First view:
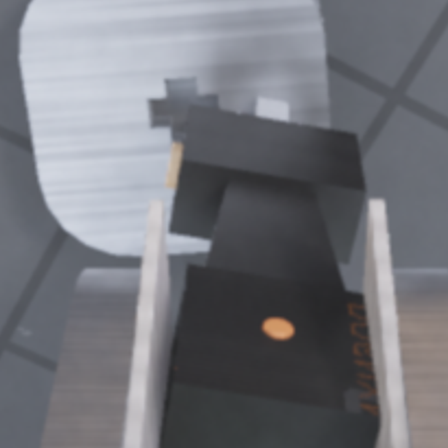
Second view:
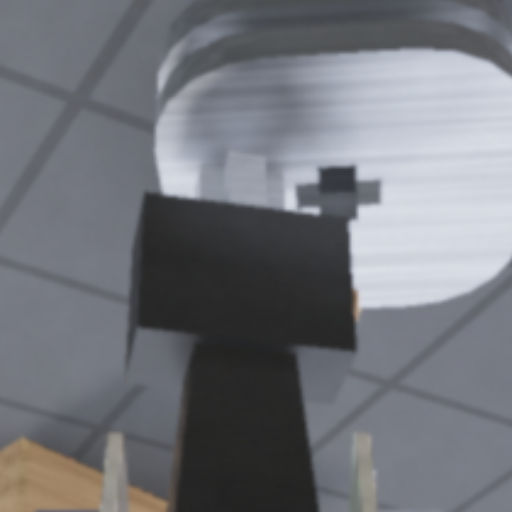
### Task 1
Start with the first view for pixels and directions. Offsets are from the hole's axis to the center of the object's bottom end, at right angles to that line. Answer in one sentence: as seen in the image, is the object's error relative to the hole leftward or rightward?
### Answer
Its error is rightward.
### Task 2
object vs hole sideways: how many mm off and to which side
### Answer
7.9 mm, right
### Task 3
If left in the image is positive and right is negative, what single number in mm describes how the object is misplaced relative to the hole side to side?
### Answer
-7.9 mm
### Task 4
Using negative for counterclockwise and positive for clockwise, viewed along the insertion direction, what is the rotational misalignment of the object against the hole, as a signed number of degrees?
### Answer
+16°
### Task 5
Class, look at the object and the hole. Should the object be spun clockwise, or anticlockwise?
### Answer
anticlockwise
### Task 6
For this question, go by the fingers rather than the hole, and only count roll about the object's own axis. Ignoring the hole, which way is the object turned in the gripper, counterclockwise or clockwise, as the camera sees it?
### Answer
It's turned clockwise in the gripper.
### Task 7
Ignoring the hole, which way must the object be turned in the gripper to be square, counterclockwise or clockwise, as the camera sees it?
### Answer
It must be turned counterclockwise in the gripper.
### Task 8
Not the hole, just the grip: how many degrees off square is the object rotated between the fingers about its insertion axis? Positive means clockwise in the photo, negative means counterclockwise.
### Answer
11°
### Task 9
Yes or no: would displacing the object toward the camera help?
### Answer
Yes
